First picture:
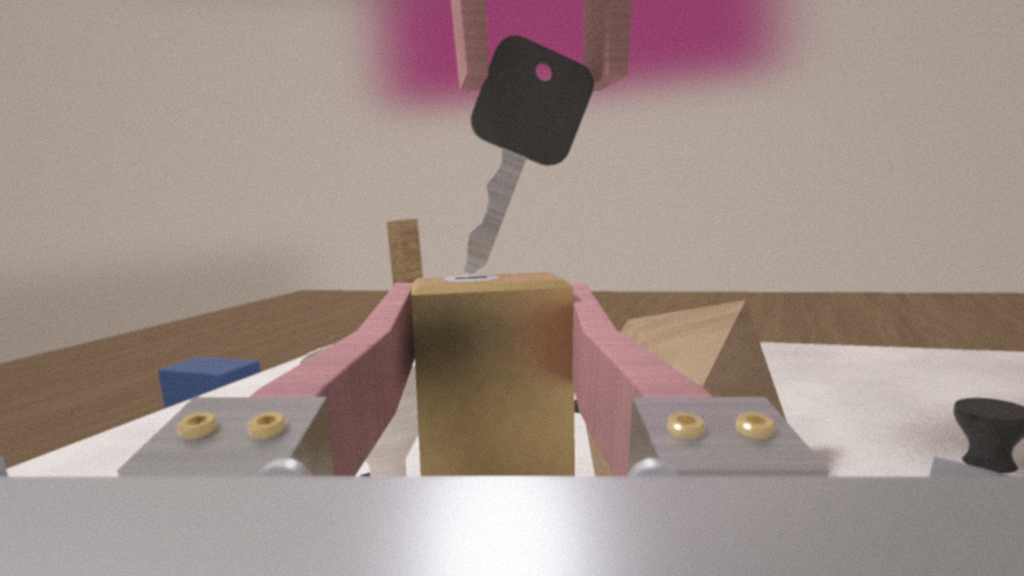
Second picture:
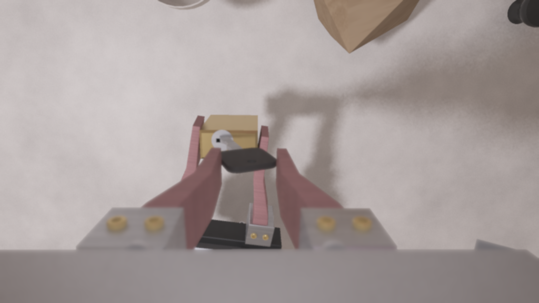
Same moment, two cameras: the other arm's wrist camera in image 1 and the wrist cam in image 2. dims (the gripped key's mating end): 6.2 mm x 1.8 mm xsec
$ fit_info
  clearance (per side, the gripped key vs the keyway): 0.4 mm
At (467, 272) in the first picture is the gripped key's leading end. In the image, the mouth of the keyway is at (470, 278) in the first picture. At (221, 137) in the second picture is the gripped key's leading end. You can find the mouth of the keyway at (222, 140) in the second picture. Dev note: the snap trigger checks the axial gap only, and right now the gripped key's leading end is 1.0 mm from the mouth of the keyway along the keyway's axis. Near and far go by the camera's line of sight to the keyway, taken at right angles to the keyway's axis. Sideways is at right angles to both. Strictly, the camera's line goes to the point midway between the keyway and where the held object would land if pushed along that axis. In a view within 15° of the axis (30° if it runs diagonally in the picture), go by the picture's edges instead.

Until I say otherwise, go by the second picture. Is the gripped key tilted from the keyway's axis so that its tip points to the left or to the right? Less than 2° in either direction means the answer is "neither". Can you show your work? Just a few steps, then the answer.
Tip at (221, 137)
50 mm back along its center line: (255, 167)
If it were straight, that would be at (207, 168)
The difference has a component of 43.6 px to the right
At about 2.41 px/mm, that's 43.6 / 2.41 = 18.1 mm
Its tail end leans asin(18.1 / 50) = 21° that way, so its tip points to the left
Answer: Left

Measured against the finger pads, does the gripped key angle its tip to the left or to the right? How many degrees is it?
23° left

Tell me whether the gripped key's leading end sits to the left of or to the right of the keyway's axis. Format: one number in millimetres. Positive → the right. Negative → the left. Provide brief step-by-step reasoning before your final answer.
Tip at (221, 137), keyway at (222, 140)
Gap along the axis ≈ 1.0 mm
Pushed straight in, it lands at (221, 136)
Its miss has a component of 2.4 px to the left
Scale that way ≈ 1.79 px/mm
Offset = 2.4 / 1.79 = 1.3 mm
Answer: -1.3

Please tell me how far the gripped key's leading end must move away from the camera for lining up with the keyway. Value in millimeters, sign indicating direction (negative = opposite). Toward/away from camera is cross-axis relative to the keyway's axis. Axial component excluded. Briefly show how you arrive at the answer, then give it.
The second picture: tip at (221, 137), keyway at (222, 140)
The first picture: tip at (467, 272), keyway at (470, 278)
Let g be the gap along the axis, d the offset away from the second picture's camera, and s the offset to the right in the second picture
s ≈ -1.3 mm
In the second picture it looks -1.5 mm out along the axis: 0.29 g + 0.96 d + 0.01 s = -1.5
In the first picture it looks 1.3 mm out along the axis: 0.99 g - 0.12 d - 0.04 s = 1.3
Solving: g = 1.0 mm, d = -1.9 mm
Answer: 1.9

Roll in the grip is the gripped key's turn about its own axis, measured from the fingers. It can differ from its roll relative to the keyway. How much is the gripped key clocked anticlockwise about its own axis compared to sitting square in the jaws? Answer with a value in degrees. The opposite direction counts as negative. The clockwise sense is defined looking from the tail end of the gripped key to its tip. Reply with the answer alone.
0
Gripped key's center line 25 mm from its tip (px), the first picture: (508, 165)
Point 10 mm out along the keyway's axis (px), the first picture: (469, 232)
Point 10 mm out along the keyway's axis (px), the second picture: (220, 145)
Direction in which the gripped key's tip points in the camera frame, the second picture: [-0.41, -0.30, 0.86]
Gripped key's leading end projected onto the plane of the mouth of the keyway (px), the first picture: (467, 276)
